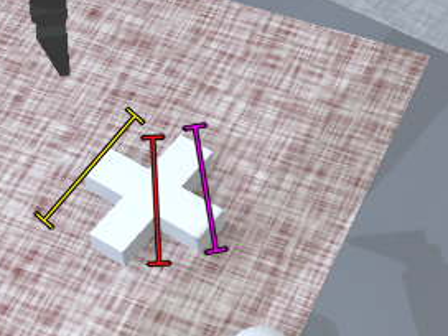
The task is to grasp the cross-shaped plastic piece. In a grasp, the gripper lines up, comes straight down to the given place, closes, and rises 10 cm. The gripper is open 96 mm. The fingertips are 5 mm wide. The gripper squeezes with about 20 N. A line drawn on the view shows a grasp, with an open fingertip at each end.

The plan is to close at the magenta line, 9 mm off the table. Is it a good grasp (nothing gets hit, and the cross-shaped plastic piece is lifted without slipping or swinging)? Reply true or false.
false
